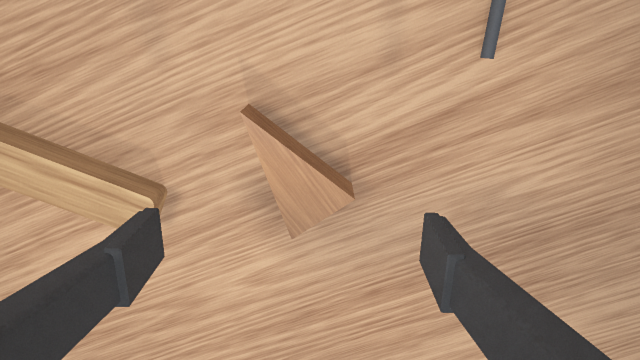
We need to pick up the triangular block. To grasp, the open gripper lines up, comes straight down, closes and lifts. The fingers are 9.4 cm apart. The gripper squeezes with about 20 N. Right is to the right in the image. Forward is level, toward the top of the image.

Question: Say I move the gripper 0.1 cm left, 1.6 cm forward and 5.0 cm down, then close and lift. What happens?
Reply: It's held firmly, and lifts cleanly.

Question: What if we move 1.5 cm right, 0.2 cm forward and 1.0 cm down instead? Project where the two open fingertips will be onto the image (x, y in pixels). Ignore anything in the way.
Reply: [209, 216] and [453, 220]

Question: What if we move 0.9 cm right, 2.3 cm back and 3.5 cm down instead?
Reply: [214, 243] and [419, 246]

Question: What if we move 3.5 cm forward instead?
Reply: [149, 139] and [429, 144]
